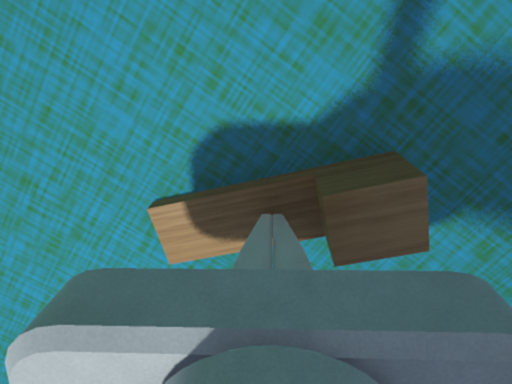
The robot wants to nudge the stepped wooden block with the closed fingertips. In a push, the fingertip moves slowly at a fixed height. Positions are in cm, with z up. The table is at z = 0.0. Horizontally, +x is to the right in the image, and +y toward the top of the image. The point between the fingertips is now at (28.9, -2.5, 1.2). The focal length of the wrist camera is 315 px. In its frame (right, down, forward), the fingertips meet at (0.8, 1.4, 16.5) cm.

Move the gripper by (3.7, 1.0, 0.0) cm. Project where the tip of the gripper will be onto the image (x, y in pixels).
(345, 202)

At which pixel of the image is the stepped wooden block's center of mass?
(315, 211)

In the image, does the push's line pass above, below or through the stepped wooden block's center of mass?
Through it

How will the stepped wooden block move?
It slides along with almost no turn.

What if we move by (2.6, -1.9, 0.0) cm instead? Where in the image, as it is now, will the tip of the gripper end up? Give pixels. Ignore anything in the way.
(319, 251)

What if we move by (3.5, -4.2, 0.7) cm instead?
(333, 293)
